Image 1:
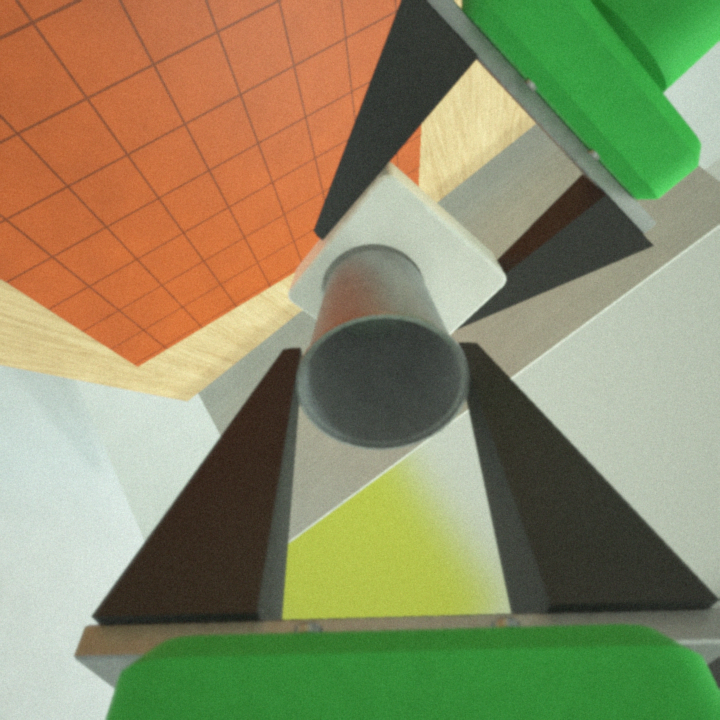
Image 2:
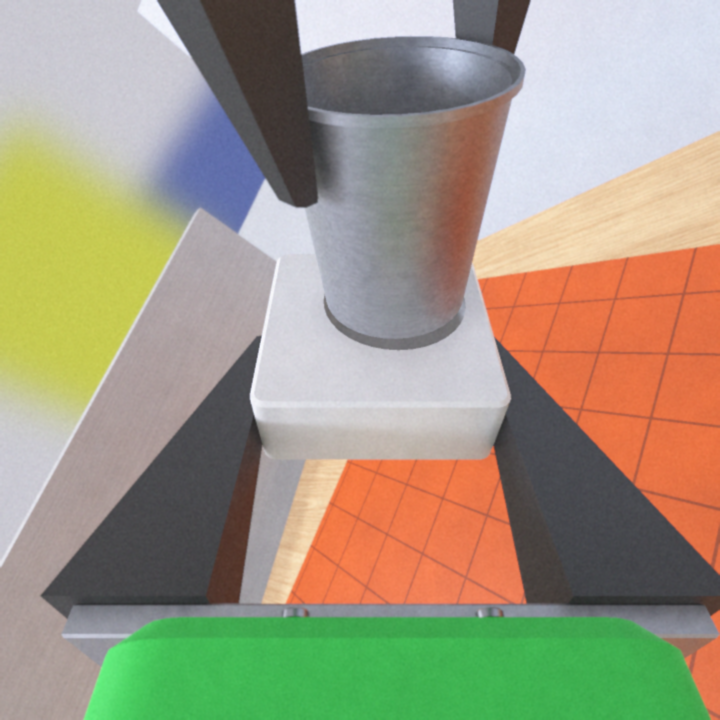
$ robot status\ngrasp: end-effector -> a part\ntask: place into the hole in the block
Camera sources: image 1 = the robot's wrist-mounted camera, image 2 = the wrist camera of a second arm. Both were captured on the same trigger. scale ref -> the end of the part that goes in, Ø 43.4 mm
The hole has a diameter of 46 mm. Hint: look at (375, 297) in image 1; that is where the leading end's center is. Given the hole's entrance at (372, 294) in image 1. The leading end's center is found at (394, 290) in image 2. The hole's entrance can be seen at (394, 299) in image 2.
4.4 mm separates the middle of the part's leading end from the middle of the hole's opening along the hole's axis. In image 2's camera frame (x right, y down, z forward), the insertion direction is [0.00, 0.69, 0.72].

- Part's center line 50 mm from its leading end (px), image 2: (394, 127)
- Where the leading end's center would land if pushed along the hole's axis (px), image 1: (375, 293)
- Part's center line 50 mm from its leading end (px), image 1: (380, 366)
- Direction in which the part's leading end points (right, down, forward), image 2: [0.05, 0.69, 0.72]
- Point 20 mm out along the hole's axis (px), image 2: (398, 246)
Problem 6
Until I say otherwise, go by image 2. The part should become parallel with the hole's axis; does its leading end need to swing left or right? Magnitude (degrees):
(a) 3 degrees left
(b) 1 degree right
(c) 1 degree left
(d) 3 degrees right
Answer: a
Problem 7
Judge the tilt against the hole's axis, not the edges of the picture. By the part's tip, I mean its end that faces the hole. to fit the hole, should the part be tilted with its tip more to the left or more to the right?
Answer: left
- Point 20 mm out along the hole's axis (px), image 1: (372, 316)
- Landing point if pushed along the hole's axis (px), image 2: (393, 301)
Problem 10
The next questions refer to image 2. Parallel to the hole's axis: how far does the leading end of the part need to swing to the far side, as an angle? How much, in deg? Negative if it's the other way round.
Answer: 0
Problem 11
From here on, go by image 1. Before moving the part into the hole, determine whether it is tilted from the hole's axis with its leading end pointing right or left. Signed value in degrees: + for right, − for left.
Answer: -2
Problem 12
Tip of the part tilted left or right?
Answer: Left
